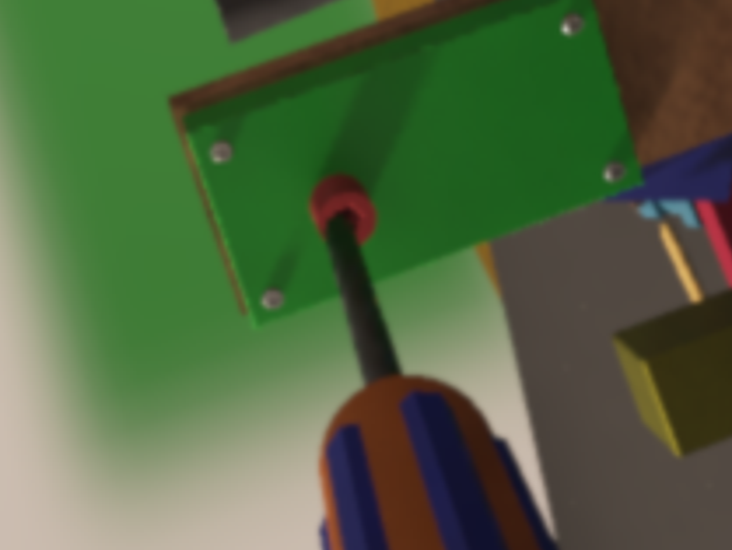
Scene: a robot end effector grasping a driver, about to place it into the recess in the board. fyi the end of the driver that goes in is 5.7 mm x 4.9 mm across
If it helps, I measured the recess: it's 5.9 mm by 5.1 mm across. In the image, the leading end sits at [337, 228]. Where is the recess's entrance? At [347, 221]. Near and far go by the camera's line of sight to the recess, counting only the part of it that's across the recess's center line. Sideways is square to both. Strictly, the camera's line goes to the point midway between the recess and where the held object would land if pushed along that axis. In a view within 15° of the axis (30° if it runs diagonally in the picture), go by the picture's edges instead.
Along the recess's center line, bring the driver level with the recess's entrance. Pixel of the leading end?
[329, 209]
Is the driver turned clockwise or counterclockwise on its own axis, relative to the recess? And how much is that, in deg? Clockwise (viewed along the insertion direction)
Hard to tell from this view: somewhere between 18° clockwise and 12° counterclockwise. I'd look again from closer, or from another side.
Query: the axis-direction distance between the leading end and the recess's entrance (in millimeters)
7.2 mm
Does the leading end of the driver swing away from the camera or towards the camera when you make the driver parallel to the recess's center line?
towards
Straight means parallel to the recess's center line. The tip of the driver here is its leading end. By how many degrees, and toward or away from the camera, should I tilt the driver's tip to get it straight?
12 degrees, toward the camera.
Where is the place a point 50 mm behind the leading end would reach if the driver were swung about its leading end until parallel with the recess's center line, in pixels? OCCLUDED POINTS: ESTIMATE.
[412, 396]
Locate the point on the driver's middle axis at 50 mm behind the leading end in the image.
[371, 340]
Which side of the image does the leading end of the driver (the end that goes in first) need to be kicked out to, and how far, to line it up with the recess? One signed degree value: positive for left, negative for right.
2°
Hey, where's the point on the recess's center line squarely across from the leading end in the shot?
[356, 240]
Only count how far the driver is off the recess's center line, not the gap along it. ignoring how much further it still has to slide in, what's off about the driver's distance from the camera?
it's too close
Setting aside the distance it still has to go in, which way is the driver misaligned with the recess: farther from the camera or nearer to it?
Nearer
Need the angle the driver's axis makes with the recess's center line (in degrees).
12°
